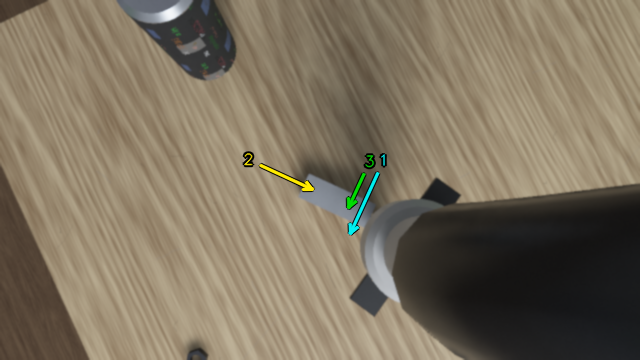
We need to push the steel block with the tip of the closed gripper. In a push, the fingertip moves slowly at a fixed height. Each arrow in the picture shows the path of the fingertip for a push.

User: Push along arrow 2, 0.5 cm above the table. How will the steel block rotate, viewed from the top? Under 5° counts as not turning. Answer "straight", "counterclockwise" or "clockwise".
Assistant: straight
